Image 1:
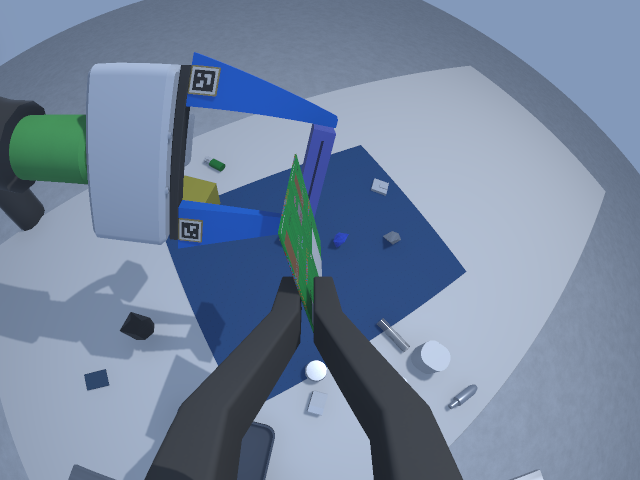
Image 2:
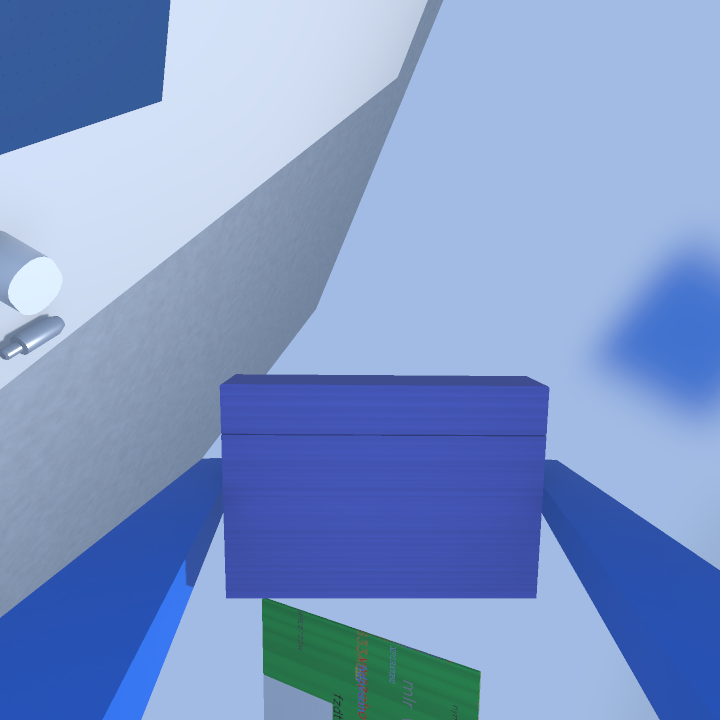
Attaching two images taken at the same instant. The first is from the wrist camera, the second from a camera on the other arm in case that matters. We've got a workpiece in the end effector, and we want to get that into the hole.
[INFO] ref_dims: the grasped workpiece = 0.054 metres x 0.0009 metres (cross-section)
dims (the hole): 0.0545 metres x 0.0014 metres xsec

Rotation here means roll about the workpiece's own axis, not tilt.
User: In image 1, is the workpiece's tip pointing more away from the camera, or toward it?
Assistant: Away

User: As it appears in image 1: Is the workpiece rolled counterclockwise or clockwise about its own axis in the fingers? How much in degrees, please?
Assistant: Counterclockwise, 14°

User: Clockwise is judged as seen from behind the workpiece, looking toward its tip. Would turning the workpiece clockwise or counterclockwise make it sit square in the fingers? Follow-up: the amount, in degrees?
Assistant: Clockwise, 14°

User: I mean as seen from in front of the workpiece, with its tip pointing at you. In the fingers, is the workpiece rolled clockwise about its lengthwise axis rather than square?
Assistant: Yes

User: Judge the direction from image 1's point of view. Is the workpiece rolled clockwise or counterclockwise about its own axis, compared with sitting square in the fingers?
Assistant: Counterclockwise
